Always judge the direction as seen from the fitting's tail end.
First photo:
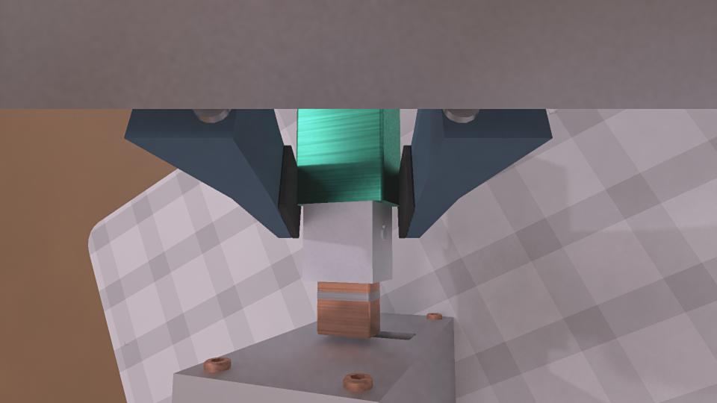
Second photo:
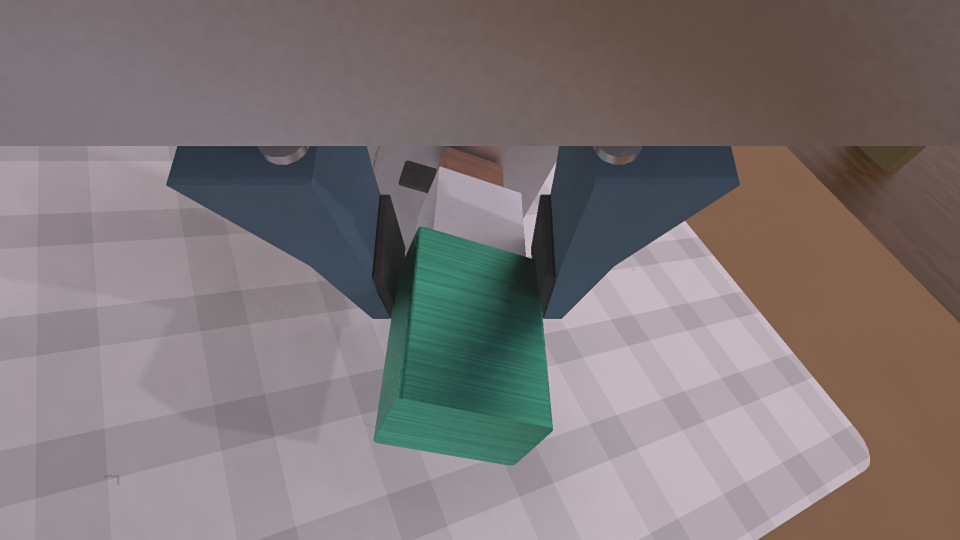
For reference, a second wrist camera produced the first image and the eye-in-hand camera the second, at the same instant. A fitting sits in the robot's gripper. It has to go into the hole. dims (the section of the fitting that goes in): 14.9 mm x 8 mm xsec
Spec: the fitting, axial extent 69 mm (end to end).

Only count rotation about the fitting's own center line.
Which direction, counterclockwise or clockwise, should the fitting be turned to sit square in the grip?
Counterclockwise
